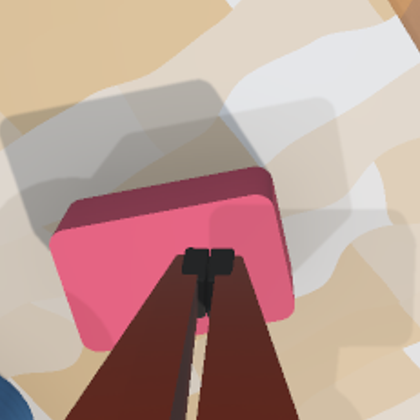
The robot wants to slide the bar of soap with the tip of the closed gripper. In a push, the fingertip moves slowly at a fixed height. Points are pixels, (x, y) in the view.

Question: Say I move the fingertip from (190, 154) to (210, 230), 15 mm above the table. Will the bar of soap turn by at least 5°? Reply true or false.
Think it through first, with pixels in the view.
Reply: In the view, it goes mostly down.
The center of mass is at (178, 258).
The push's line passes right of the center of mass.
Pushing down, right of the center of mass, turns it clockwise.
Answer: true
